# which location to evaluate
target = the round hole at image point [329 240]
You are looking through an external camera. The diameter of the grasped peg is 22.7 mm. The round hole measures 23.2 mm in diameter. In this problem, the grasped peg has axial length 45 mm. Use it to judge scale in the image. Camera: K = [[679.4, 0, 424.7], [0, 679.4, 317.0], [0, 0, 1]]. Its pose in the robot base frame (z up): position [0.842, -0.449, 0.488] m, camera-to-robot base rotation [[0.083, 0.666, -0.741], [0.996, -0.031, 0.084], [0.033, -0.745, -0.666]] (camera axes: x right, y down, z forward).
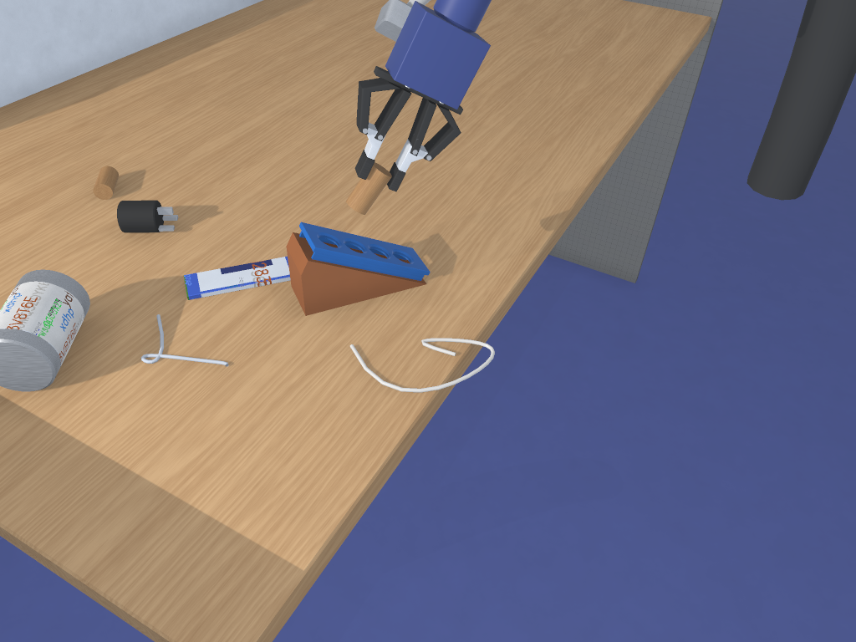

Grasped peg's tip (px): [355, 207]
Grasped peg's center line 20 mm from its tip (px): [367, 190]
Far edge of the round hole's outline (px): [331, 236]
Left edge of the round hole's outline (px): [319, 234]
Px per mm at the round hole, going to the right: 1.0
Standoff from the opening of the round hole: 50.4 mm
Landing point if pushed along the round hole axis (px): [335, 250]
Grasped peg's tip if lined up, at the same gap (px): [350, 197]
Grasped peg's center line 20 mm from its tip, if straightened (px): [364, 189]
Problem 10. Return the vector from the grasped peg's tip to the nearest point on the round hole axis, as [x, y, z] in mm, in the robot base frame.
[-18.3, -5.5, -0.5]
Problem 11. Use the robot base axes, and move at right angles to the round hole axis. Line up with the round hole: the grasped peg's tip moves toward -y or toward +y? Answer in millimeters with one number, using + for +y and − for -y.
-5.5
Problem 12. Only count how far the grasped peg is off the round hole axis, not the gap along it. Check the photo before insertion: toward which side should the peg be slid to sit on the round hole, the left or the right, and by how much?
The left, 9.0 mm
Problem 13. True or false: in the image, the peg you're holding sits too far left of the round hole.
False
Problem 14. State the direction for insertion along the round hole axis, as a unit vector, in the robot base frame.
[0.16, -0.44, -0.88]
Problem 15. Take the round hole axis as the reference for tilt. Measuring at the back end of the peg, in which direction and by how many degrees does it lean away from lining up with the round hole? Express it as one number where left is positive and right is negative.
-8.4°
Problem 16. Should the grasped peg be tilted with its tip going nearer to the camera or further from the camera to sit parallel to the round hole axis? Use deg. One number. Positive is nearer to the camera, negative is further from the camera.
-4.0
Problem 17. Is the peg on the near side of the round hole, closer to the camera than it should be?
Yes
